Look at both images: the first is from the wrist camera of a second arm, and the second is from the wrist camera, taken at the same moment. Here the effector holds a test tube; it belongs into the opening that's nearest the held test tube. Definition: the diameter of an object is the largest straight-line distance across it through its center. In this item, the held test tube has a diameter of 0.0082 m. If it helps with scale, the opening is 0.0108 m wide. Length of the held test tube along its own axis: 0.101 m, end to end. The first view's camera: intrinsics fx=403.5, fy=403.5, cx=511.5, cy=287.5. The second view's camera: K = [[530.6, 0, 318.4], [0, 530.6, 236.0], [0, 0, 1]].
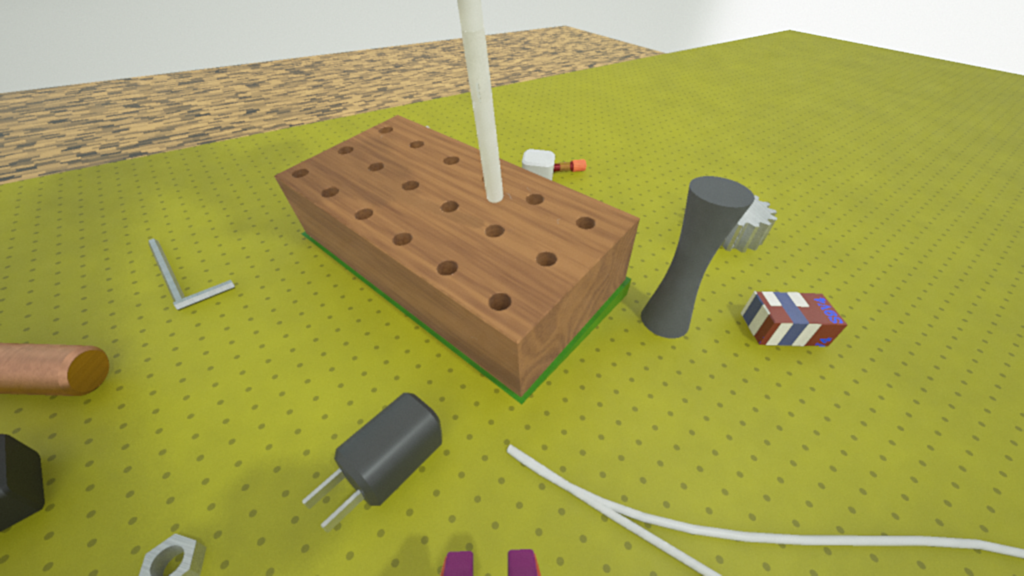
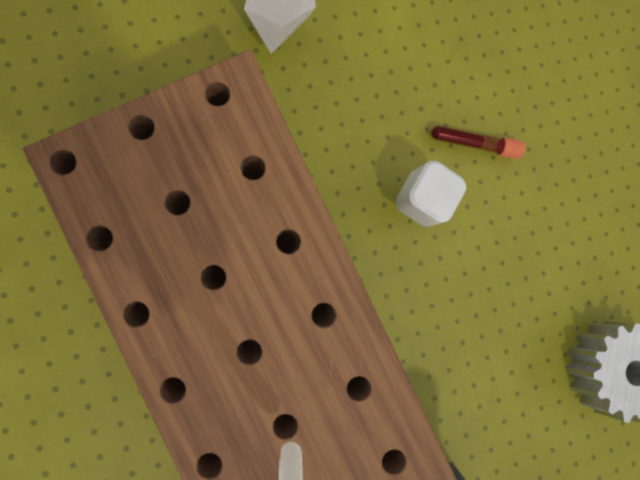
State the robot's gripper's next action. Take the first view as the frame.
Shift the test tube 2 mm left and 2 mm away from the camera. Then guide it straight in.
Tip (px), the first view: (495, 197)
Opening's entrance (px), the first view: (494, 230)
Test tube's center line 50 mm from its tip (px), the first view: (482, 98)
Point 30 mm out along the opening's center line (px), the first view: (489, 183)
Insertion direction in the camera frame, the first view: [0.05, 0.66, 0.75]
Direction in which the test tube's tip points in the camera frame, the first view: [0.07, 0.63, 0.77]
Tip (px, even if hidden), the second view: (290, 451)
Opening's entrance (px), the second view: (285, 426)
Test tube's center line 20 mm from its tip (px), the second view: (290, 474)
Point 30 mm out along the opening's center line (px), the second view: (287, 452)
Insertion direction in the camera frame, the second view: [-0.09, 0.04, 1.00]
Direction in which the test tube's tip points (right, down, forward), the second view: [-0.05, 0.01, 1.00]
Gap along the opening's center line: 23 mm
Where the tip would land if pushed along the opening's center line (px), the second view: (288, 432)
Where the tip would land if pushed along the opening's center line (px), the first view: (498, 232)

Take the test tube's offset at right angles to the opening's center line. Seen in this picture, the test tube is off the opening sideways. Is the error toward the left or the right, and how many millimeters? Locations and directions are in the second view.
Toward the right, 1 mm
